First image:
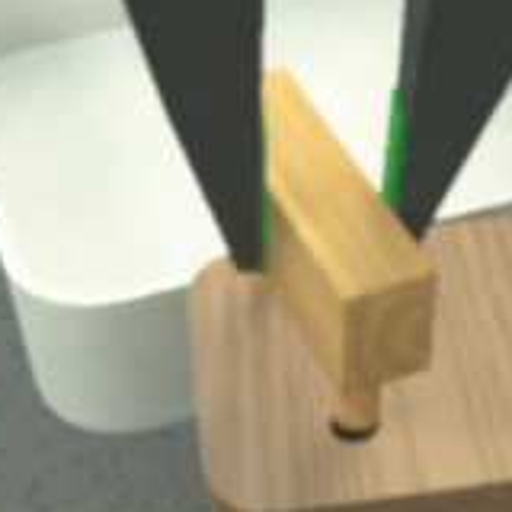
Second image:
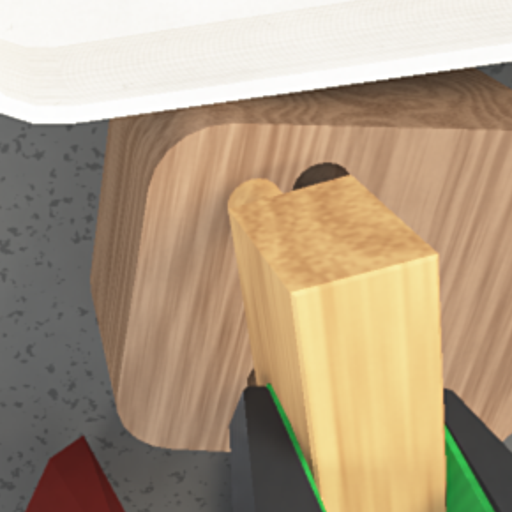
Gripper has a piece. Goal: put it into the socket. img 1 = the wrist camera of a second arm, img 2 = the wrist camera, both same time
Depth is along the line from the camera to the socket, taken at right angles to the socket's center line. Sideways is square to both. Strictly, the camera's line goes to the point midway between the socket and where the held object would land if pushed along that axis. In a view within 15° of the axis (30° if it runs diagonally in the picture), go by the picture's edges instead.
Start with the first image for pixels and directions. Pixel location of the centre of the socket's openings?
(341, 347)
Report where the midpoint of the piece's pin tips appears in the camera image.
(311, 344)
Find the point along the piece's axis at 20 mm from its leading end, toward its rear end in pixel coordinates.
(311, 255)
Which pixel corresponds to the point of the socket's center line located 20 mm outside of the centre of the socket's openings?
(334, 260)
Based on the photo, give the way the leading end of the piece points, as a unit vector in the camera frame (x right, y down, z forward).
[-0.05, 0.68, 0.73]
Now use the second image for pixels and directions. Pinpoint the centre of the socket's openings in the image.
(295, 289)
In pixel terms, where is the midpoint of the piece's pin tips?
(266, 296)
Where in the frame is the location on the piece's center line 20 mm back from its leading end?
(320, 374)
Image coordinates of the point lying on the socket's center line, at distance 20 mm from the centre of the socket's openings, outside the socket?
(342, 365)
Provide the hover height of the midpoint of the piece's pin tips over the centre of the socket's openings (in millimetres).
2.0
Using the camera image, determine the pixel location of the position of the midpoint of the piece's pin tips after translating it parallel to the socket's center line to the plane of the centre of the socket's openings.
(263, 290)
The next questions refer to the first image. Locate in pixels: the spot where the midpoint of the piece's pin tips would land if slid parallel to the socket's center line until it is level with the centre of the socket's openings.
(312, 352)
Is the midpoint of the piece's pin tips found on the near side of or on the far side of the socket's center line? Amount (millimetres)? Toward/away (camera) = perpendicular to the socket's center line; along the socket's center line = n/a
0.5 mm to the near side
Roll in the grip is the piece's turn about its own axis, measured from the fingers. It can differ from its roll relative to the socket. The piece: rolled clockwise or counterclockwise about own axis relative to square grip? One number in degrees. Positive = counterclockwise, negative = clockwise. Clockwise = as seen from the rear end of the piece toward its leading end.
18.3
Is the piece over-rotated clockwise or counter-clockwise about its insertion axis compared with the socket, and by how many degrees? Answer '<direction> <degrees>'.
counter-clockwise 18.3
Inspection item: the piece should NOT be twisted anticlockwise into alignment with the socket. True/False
True
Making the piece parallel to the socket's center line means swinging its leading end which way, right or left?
right
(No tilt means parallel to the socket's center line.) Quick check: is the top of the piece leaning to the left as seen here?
No.
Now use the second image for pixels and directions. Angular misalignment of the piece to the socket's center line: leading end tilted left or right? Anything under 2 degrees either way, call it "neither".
left
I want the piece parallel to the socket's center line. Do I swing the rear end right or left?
left
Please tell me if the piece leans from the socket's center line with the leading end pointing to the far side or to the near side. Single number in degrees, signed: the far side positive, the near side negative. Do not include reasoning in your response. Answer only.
-2.6
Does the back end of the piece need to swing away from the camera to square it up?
No
